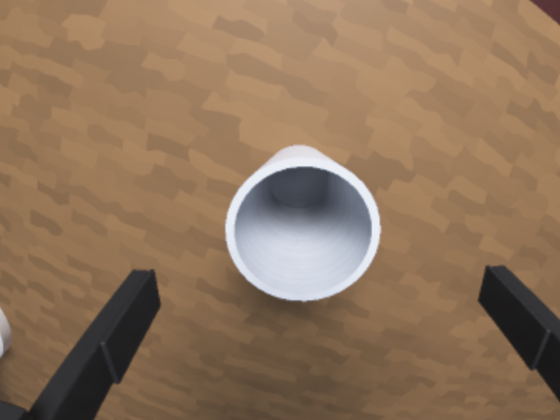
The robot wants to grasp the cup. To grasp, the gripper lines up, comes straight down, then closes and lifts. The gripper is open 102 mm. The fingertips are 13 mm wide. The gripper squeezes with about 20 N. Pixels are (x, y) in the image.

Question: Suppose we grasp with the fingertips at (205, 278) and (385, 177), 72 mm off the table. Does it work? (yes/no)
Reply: yes
